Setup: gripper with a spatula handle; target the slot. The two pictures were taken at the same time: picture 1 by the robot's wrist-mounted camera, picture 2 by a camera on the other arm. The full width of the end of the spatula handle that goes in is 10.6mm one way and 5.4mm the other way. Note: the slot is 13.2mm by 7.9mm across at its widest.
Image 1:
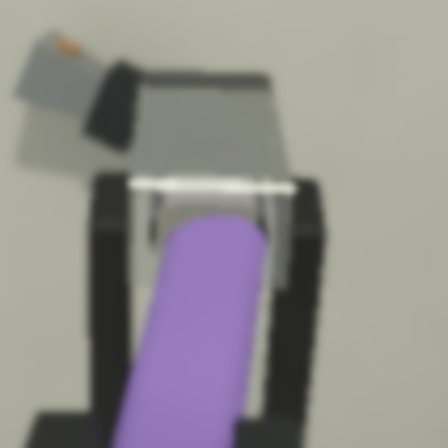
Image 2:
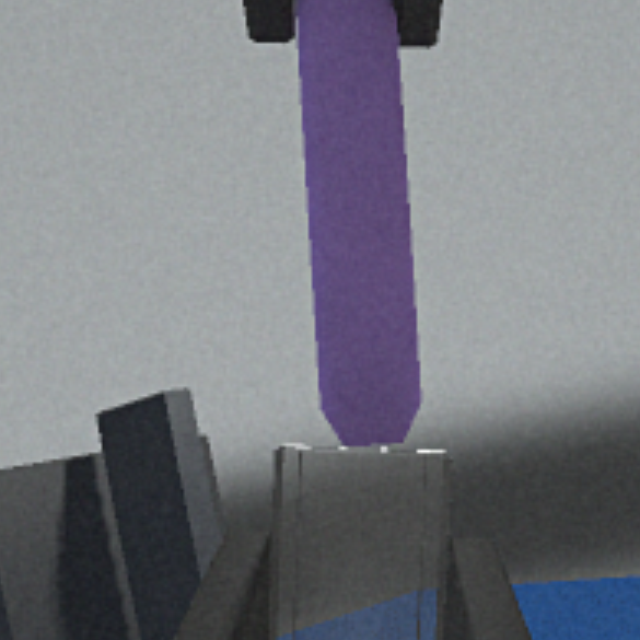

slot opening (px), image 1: (209, 238)
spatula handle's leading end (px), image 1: (219, 229)
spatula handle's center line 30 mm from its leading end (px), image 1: (190, 380)
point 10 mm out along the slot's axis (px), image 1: (210, 275)
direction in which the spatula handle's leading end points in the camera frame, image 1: [0.13, -0.52, 0.84]
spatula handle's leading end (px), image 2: (373, 443)
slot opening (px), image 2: (363, 448)
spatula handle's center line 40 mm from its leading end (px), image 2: (349, 64)
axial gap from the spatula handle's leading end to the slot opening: 0.5 mm
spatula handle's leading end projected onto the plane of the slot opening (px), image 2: (373, 448)
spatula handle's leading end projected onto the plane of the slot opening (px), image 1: (219, 227)

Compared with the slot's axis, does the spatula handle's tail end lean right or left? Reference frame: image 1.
left

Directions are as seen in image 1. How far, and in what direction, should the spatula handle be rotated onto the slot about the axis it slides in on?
8 degrees clockwise

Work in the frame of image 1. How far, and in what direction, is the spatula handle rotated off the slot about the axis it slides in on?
8 degrees counterclockwise

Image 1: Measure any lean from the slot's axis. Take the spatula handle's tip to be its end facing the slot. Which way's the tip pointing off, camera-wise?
Toward the camera.

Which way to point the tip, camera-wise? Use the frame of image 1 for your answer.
Away from the camera.

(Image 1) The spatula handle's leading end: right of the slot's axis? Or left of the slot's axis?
right

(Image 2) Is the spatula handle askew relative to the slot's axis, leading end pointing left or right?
right

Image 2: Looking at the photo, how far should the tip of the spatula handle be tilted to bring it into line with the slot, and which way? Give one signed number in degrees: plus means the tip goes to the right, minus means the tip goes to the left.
-6°

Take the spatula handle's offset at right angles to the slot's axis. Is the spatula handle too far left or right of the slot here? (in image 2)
right
